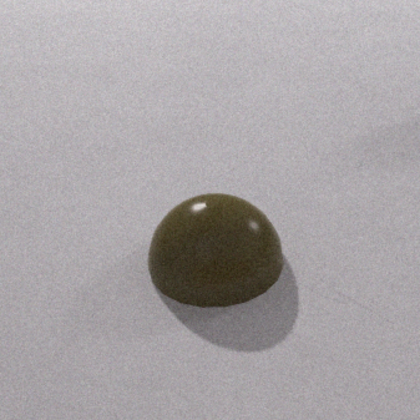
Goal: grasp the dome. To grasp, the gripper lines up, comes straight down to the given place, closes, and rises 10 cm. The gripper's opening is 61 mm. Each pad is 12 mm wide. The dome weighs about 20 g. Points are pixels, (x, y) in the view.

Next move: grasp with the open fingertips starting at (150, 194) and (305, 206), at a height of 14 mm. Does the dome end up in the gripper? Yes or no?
No
